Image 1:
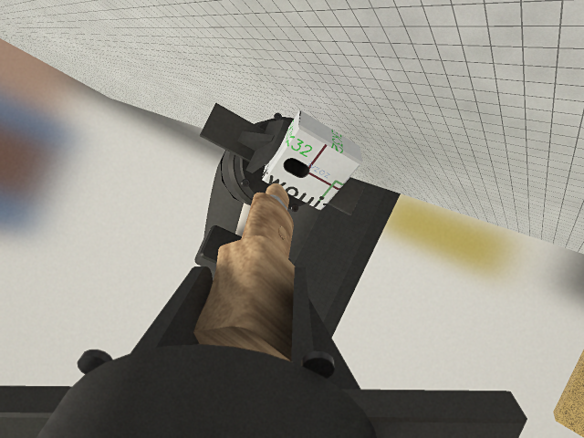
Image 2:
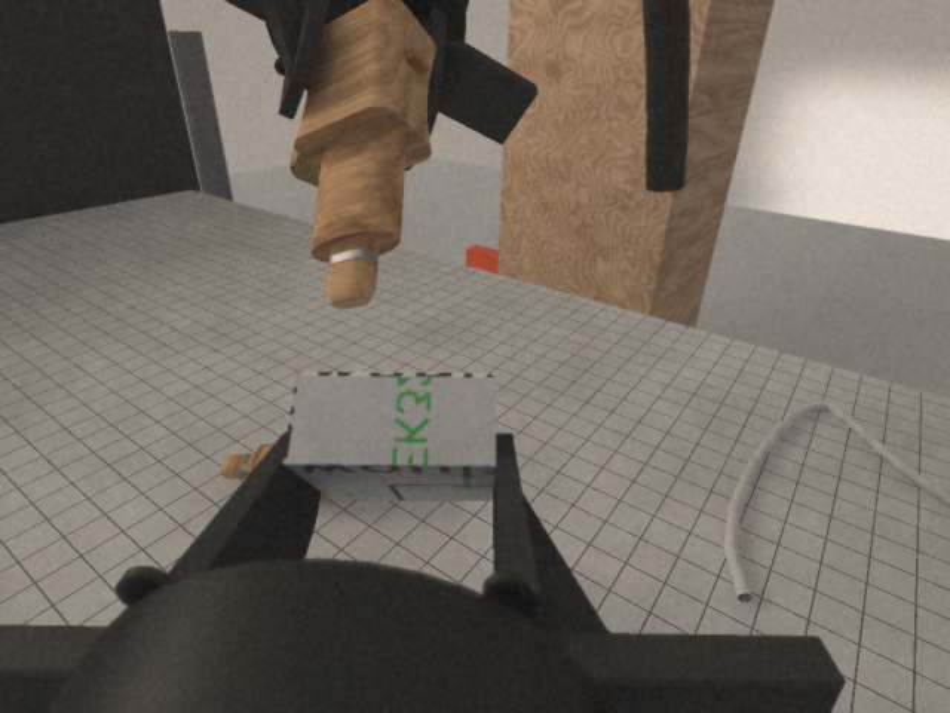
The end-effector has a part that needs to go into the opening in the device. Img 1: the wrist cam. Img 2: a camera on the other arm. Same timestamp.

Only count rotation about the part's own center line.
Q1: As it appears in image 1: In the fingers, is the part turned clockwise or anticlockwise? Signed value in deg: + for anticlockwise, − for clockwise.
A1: 29

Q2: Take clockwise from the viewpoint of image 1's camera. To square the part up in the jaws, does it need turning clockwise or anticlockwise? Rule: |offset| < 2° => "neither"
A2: Clockwise

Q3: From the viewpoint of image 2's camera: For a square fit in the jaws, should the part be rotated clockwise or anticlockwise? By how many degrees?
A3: 29° anticlockwise

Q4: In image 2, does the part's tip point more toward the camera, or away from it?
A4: Toward

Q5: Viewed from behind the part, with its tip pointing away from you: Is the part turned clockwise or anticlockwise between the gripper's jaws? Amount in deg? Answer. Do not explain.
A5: 29° anticlockwise
